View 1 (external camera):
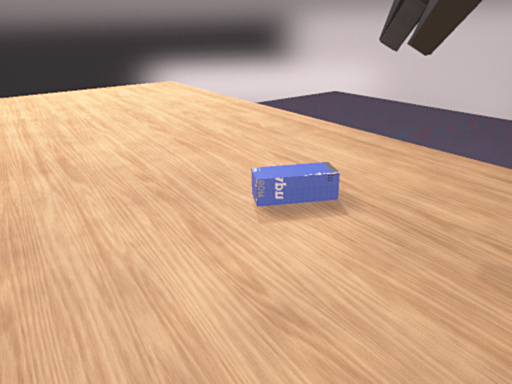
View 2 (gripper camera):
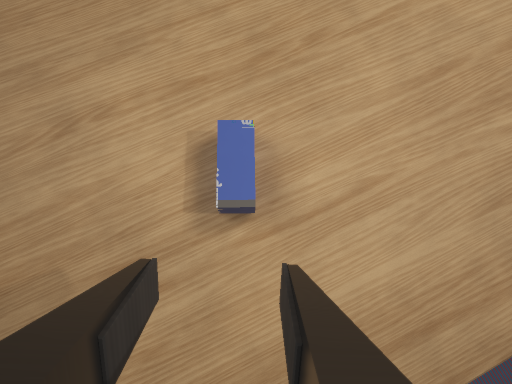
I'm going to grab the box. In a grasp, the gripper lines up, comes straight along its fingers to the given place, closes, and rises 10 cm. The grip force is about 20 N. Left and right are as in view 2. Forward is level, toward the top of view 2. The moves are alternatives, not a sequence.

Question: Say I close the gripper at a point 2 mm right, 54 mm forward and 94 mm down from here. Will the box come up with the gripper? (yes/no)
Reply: yes

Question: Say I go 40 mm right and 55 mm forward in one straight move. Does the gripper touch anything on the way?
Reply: No

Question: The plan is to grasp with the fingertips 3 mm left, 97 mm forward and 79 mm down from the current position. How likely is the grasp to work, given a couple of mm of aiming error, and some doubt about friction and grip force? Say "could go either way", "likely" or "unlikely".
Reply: could go either way

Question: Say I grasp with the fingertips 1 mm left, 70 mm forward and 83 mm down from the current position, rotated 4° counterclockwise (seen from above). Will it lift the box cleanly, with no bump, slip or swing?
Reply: Yes.

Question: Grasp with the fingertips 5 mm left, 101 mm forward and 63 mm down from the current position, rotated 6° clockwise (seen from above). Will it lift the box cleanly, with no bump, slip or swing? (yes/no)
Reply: no

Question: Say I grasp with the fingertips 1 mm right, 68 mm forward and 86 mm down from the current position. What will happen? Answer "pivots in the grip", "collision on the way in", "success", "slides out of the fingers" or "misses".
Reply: success

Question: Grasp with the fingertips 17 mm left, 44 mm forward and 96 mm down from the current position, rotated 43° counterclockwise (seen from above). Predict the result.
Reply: A finger hits the box on the way in.

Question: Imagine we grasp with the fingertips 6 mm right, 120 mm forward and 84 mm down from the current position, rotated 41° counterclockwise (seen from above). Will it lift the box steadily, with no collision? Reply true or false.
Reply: false

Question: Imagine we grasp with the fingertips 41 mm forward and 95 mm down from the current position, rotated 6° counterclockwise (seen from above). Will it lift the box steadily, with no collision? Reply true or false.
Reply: true

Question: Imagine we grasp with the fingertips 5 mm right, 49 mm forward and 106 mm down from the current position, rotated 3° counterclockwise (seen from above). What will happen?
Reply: A finger hits the table on the way in.

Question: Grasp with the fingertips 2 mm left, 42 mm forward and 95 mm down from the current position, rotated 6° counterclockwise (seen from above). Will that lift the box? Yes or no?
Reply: Yes

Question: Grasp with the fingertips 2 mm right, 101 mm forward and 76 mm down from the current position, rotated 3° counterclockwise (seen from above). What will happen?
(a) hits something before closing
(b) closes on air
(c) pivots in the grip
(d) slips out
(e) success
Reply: b
